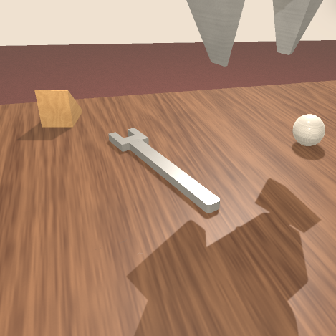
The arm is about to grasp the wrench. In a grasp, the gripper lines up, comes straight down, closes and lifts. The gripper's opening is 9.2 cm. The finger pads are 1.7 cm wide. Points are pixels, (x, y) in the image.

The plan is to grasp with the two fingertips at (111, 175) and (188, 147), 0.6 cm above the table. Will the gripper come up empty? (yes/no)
no
